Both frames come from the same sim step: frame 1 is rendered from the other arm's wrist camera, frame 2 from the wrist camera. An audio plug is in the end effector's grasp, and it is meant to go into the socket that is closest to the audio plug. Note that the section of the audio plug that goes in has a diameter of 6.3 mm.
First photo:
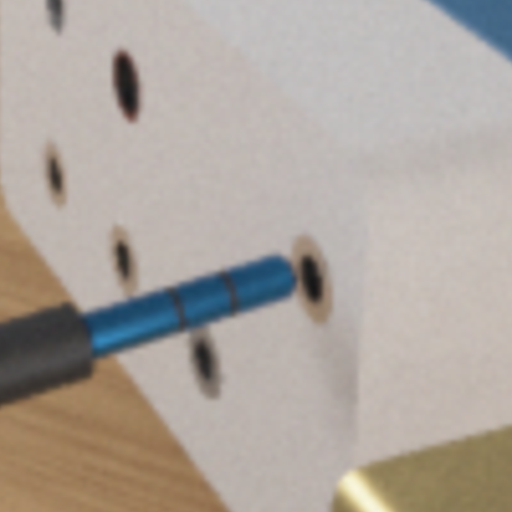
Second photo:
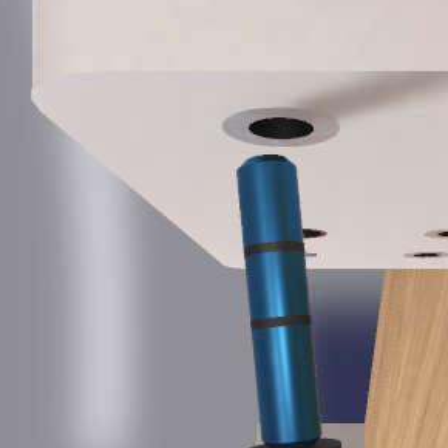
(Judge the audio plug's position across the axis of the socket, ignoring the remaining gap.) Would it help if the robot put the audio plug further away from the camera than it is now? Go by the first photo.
Yes
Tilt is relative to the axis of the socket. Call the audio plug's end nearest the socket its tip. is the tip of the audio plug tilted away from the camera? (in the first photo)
no
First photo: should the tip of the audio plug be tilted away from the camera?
yes
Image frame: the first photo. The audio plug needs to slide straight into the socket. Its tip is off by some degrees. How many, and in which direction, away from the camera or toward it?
3 degrees, toward the camera.
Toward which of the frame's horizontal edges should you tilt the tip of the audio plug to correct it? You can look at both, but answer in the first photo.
Toward the bottom edge
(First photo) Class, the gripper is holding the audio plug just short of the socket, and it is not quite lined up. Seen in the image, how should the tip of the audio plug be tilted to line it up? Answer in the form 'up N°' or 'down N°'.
down 5°
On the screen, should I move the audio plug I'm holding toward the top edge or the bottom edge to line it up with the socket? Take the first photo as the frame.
bottom
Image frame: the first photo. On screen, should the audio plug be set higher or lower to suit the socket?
lower
